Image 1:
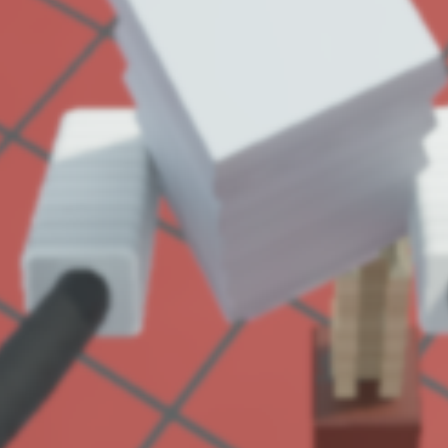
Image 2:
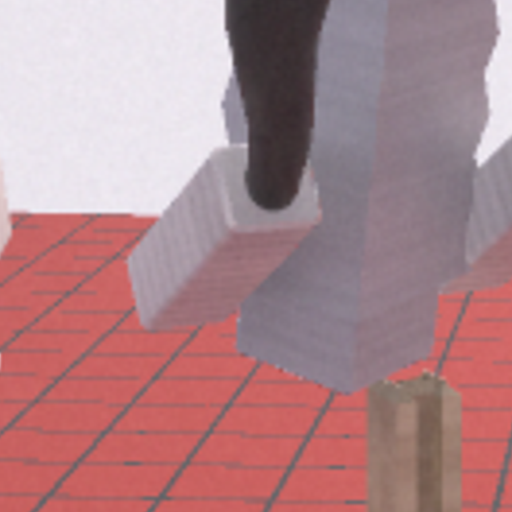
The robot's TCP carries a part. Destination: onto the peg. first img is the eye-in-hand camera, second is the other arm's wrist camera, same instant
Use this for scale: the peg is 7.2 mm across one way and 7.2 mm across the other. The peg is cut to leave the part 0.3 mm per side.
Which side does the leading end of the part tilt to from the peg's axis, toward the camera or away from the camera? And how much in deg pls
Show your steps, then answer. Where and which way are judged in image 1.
Leading end at [278, 223]
30 mm back along its center line: [275, 100]
If it were straight, that would be at [272, 35]
The difference has a component of 60.5 px toward the camera
At about 10.27 px/mm, that's 60.5 / 10.27 = 5.9 mm
Its back end leans asin(5.9 / 30) = 11° that way, so its leading end points away from the camera
Final answer: Away, 11°

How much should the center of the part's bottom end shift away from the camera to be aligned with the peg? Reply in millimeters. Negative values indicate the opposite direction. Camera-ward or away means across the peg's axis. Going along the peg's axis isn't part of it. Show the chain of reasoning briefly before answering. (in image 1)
Image 1: leading end at [278, 223], peg at [373, 238]
Image 2: leading end at [334, 353], peg at [413, 378]
Let g be the gap along the axis, d the offset away from image 1's camera, and s the offset to the right in image 1
s ≈ -9.1 mm
In image 1 it looks 0.9 mm out along the axis: 0.5 g + 0.87 d + 0.05 s = 0.9
In image 2 it looks 2.7 mm out along the axis: 0.96 g + 0.24 d + 0.12 s = 2.7
Solving: g = 4.2 mm, d = -0.8 mm
Final answer: 0.8

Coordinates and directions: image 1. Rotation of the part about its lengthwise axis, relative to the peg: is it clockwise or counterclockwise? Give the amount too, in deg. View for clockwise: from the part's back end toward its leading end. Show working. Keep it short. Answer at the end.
Across its leading end, its midline runs from [209, 257] to [347, 190]
Matched to the peg, that would run from [201, 224] to [356, 223]
So it's rolled about 27° counterclockwise
Final answer: Counterclockwise, 27°

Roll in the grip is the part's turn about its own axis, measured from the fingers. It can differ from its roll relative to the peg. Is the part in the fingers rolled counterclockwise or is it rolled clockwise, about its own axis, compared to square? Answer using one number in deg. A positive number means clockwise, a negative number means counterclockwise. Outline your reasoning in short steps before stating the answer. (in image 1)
Across its leading end, its midline runs from [209, 257] to [347, 190]
Square in the fingers, that would run from [201, 224] to [356, 223]
So it's rolled about 27° counterclockwise
Final answer: -27
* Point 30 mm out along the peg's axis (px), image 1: [383, 58]
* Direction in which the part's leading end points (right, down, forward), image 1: [-0.01, 0.37, 0.93]
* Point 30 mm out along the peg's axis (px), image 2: [413, 90]
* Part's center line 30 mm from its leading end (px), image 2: [362, 68]
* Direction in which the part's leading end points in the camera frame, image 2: [-0.13, 0.94, 0.32]
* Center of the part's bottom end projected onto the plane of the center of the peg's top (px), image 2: [335, 392]
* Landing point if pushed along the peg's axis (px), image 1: [279, 244]

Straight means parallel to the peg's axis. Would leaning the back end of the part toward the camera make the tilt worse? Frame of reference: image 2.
Yes

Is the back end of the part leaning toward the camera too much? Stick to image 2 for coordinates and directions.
Yes

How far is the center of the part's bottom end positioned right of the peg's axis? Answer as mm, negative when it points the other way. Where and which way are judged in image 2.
-7.9

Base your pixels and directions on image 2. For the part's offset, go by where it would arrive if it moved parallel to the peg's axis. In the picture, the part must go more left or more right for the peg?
More right
